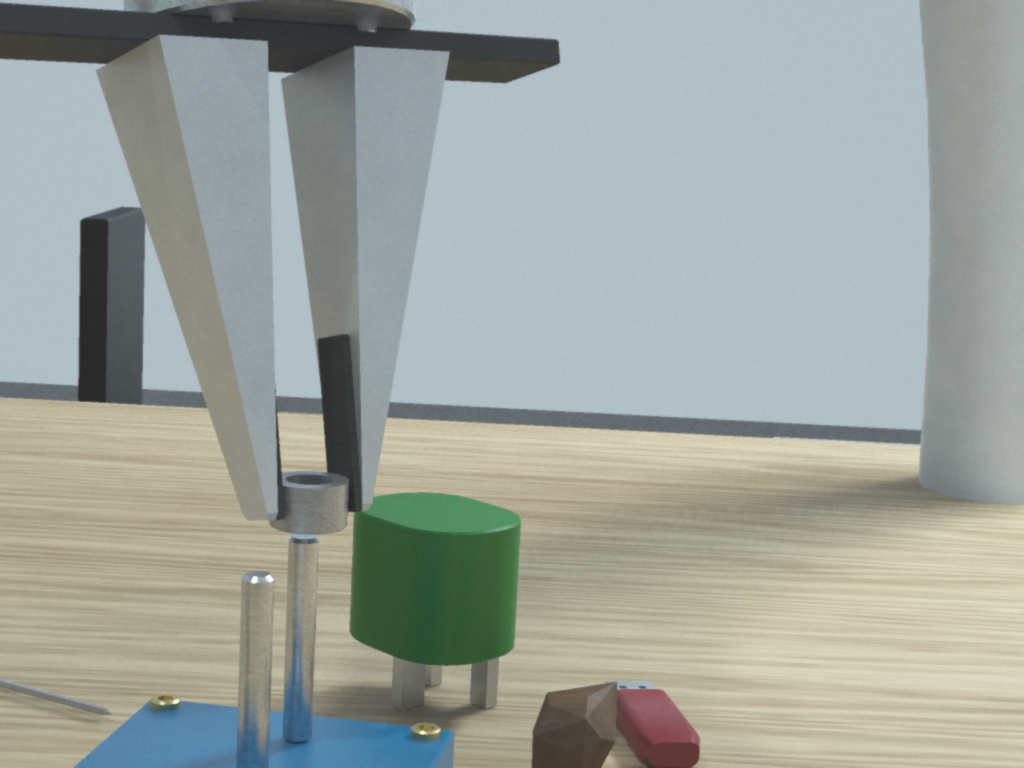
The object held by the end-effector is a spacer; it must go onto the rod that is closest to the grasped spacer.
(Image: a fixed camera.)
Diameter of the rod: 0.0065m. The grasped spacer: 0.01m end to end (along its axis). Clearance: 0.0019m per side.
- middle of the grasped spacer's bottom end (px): (308, 524)
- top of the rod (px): (303, 536)
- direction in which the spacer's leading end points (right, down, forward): [-0.05, 0.98, 0.17]
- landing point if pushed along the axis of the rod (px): (307, 538)
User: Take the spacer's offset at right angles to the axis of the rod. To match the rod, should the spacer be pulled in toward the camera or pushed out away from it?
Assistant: Pushed out
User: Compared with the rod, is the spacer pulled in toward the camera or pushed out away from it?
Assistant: Pulled in
